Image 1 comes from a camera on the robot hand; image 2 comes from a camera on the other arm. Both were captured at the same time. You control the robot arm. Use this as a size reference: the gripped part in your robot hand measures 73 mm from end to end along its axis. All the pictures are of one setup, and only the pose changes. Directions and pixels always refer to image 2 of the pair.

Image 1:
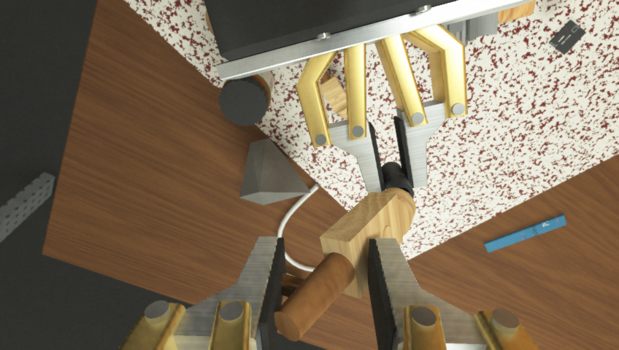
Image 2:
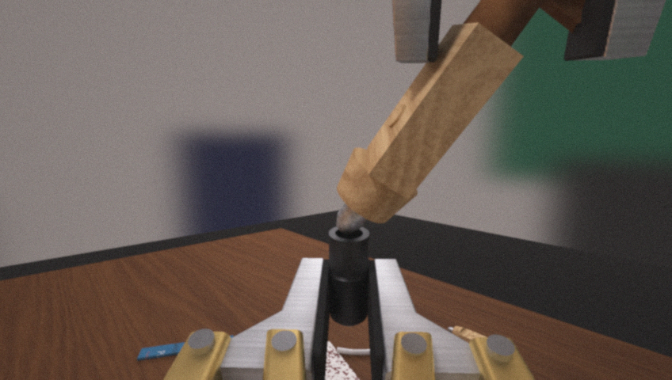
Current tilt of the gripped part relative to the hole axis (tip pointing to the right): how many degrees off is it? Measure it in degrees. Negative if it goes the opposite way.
-32
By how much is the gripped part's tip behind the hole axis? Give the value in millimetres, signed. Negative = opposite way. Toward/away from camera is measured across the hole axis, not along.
0

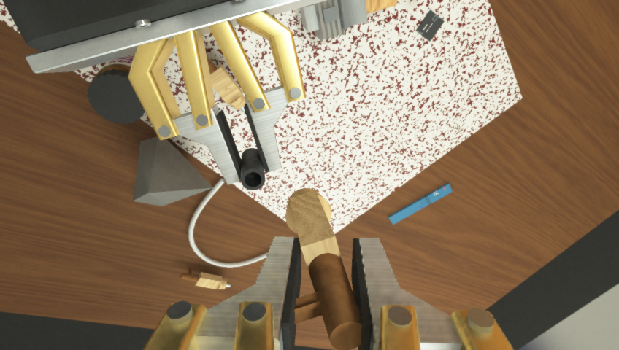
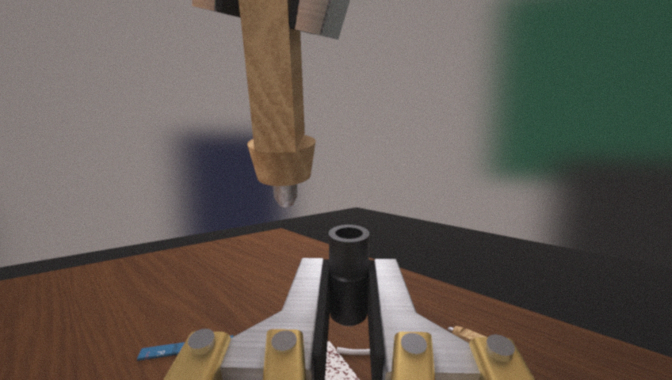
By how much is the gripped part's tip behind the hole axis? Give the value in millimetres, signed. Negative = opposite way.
14

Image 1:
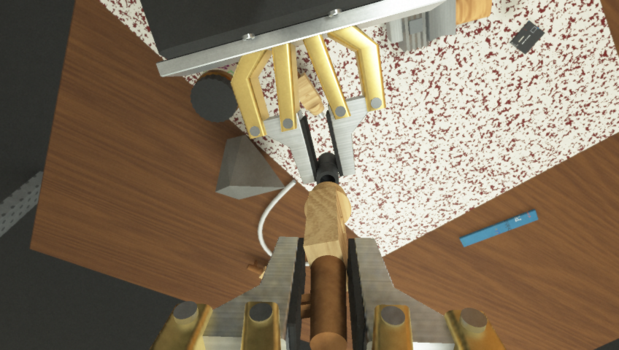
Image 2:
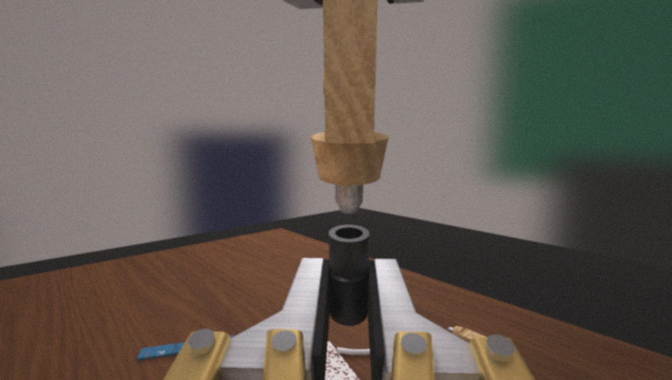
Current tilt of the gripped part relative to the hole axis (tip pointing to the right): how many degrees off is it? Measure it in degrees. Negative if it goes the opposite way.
0
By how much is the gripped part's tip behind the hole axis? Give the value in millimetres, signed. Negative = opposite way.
0

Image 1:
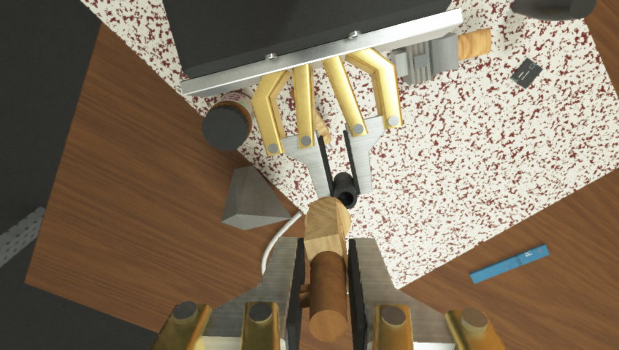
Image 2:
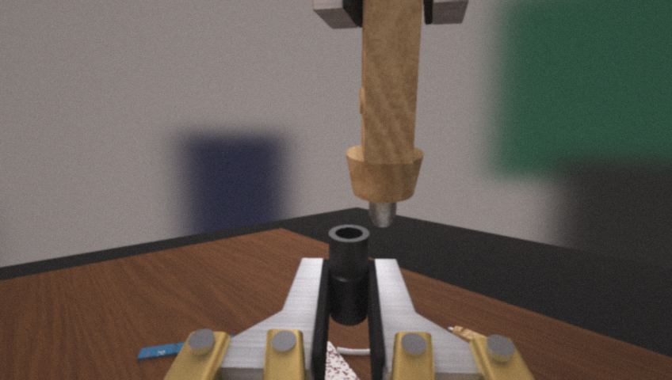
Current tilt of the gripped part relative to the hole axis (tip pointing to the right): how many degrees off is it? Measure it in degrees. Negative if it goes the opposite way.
0
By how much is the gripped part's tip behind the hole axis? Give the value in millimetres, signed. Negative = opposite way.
1
